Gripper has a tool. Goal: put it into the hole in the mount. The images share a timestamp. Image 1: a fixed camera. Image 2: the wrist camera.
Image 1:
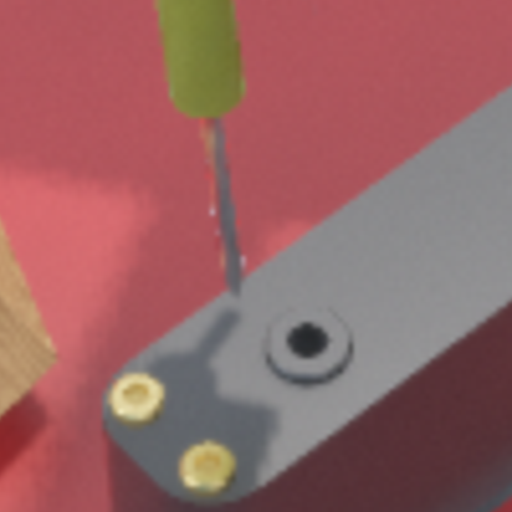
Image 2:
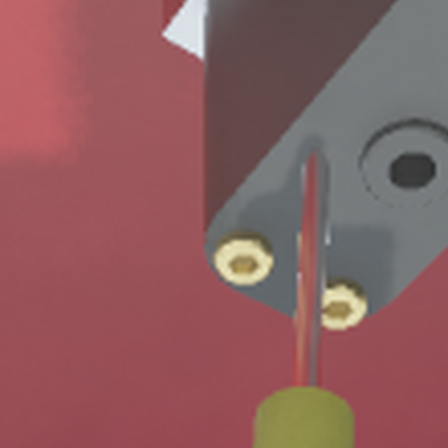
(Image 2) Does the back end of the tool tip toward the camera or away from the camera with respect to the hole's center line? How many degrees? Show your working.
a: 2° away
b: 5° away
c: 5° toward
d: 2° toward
If it were straight, the tool would be seen about 40° from end-on
It's seen about 38° from end-on
Its back end leans 40 - 38 = 2° toward the camera, so its leading end points away from the camera
=> d

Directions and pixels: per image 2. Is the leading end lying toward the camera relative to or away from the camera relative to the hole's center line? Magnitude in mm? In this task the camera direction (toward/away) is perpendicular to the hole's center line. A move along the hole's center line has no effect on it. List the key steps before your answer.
Image 2: leading end at (318, 143), hole at (412, 171)
Image 1: leading end at (236, 297), hole at (308, 340)
Let g be the gap along the axis, d the offset away from image 2's camera, and s the offset to the right in image 2
s ≈ -9.5 mm
In image 2 it looks -4.0 mm out along the axis: 0.66 g + 0.75 d + 0.03 s = -4.0
In image 1 it looks 5.4 mm out along the axis: 0.57 g - 0.81 d - 0.13 s = 5.4
Solving: g = 0.1 mm, d = -5.1 mm
=> Toward, 5.1 mm

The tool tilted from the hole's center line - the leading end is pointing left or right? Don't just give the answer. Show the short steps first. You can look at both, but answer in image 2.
Leading end at (318, 143)
30 mm back along its center line: (308, 353)
If it were straight, that would be at (330, 362)
The difference has a component of 21.2 px left
At about 10.87 px/mm, that's 21.2 / 10.87 = 2.0 mm
Its back end leans asin(2.0 / 30) = 4° that way, so its leading end points right
=> Right
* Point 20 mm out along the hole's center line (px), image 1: (304, 242)
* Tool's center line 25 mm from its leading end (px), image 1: (217, 164)
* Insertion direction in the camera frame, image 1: [0.03, 0.68, 0.73]
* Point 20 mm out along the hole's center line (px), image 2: (426, 310)
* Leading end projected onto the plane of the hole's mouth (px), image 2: (318, 142)
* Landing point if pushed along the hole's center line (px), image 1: (236, 298)

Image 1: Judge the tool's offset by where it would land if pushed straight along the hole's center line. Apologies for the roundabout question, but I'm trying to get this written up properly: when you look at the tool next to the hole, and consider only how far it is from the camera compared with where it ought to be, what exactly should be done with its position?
Move it closer to the camera
